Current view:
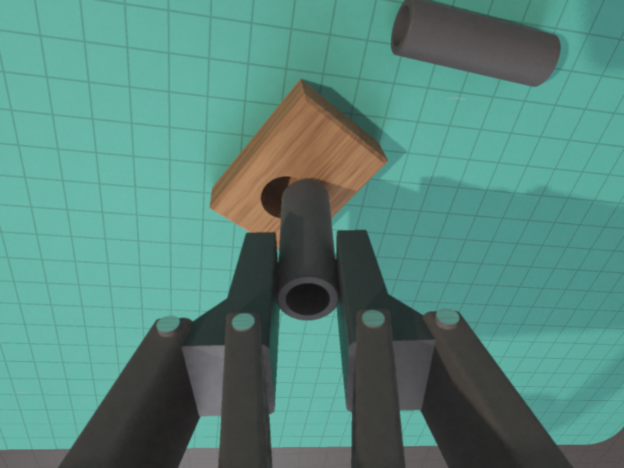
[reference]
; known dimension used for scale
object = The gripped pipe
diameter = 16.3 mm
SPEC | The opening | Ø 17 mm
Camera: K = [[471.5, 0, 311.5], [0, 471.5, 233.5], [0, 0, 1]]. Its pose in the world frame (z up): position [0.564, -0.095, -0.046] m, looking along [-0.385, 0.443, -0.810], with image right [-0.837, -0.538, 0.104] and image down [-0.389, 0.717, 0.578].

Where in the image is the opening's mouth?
x=285, y=198
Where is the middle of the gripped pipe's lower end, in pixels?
x=305, y=200
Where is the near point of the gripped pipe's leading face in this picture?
x=302, y=179
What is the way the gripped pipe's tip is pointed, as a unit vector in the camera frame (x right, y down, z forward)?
[-0.02, -0.58, 0.81]
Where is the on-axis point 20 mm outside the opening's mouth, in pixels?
x=289, y=231
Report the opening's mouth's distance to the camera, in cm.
16.2 cm
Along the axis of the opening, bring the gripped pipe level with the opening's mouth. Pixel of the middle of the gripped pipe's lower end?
x=305, y=197
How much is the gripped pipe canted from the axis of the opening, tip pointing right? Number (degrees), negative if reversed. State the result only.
+4.6
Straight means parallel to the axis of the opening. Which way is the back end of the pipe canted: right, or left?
It's canted left.
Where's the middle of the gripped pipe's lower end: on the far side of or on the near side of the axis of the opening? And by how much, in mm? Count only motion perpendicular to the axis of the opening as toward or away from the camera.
Far side, 0.9 mm
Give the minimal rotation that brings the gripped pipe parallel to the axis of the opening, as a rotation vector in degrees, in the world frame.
[3, -4, 0]
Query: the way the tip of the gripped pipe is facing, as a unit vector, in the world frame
[-0.07, -0.04, -1.00]
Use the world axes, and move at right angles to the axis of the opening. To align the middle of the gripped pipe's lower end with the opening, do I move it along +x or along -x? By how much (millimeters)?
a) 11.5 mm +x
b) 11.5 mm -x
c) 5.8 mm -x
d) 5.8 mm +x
d
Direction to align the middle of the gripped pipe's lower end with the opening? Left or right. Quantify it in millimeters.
Left, 6.7 mm
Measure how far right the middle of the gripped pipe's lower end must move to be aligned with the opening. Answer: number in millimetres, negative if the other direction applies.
-6.7
